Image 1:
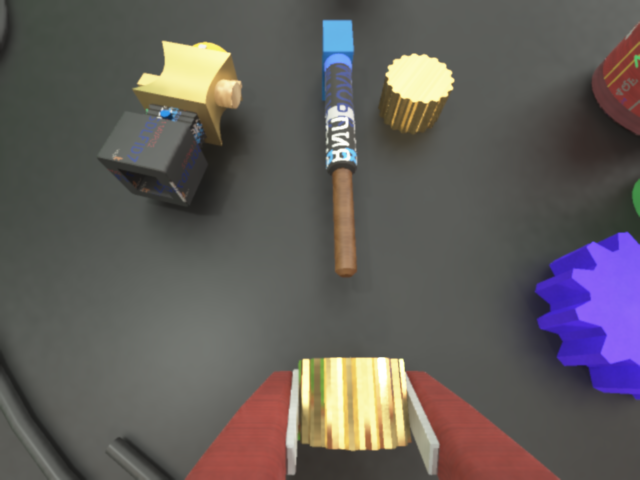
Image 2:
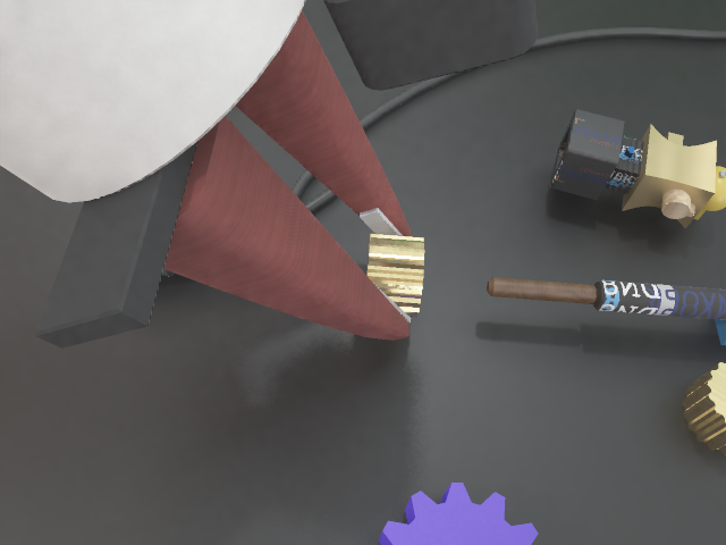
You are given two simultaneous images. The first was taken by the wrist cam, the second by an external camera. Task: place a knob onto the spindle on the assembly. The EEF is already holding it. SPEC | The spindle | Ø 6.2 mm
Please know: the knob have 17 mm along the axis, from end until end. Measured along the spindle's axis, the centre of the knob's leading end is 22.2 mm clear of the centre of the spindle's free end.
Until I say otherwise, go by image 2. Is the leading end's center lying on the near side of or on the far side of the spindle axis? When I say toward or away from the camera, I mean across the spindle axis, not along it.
Near side
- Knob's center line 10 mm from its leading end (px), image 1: (352, 406)

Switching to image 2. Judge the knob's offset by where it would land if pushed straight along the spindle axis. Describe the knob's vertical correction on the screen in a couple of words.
Move it down
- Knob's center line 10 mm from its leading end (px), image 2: (388, 274)
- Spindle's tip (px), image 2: (487, 286)

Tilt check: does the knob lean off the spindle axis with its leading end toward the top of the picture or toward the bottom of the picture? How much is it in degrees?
0 degrees
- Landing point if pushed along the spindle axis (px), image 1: (346, 273)
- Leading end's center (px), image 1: (350, 360)
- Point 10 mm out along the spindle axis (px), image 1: (347, 312)
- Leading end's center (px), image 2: (419, 277)
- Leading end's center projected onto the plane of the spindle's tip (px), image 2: (489, 282)
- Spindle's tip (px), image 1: (346, 275)
